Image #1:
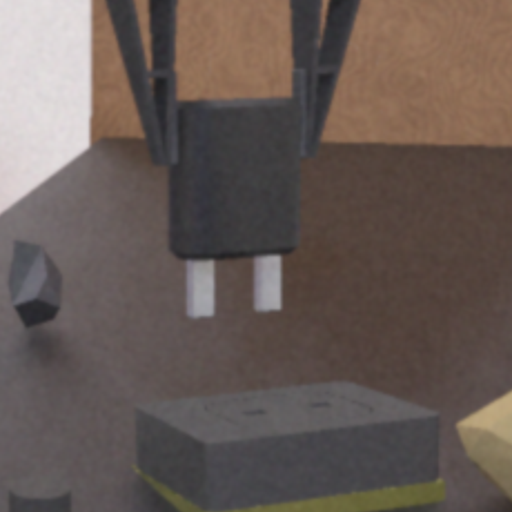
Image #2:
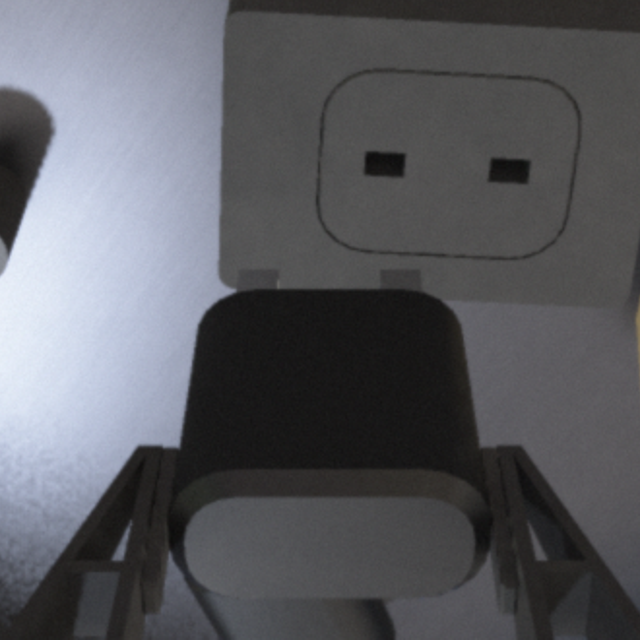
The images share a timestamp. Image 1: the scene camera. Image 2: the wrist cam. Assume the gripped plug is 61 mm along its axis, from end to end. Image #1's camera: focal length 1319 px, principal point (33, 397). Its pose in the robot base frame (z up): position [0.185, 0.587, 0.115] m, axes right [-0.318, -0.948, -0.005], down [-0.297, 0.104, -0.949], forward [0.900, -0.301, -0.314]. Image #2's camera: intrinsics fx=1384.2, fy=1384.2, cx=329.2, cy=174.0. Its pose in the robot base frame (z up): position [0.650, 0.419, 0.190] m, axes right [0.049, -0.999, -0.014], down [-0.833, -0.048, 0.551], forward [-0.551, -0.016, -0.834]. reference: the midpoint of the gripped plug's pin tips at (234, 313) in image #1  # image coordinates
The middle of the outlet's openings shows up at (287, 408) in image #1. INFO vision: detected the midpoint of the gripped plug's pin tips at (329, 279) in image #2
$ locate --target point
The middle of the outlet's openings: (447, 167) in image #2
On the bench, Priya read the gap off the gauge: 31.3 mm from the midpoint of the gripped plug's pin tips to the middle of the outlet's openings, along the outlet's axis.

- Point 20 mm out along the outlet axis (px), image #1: (288, 343)
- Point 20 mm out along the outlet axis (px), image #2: (455, 223)
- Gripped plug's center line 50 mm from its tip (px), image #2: (329, 489)
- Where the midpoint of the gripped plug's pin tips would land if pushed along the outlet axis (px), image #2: (331, 186)
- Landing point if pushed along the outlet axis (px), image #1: (234, 419)
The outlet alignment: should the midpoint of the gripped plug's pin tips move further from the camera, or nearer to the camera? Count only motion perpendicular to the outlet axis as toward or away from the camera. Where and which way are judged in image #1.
Further
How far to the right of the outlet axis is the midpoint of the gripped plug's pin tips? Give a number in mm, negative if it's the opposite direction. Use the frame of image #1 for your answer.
-15.6
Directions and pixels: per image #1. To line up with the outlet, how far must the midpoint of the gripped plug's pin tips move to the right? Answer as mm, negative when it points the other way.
15.6
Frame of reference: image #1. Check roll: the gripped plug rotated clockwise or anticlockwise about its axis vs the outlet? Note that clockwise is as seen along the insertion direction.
Anticlockwise
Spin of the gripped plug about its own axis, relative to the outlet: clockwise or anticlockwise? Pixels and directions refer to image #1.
Anticlockwise
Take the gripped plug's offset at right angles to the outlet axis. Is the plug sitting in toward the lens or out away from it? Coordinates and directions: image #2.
out
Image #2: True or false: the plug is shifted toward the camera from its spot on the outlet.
False
